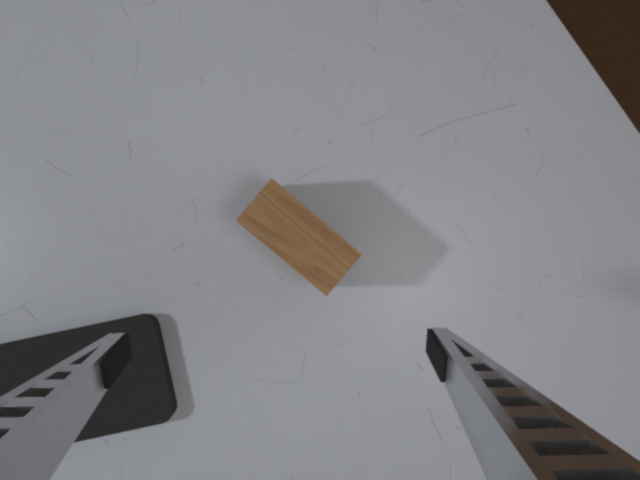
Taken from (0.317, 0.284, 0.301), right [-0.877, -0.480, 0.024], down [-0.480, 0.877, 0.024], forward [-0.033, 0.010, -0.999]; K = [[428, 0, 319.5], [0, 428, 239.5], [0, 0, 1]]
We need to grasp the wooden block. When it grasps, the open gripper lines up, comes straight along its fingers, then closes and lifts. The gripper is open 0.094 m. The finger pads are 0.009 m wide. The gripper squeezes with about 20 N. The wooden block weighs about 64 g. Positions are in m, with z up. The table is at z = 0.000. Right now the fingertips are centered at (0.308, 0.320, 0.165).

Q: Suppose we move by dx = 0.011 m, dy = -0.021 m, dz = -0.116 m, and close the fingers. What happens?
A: The fingers miss it, and close on air.

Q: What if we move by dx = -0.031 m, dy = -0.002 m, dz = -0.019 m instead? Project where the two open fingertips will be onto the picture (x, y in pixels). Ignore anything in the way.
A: (232, 365) and (487, 360)

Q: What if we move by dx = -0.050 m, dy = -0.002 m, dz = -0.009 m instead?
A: (276, 401) and (548, 396)
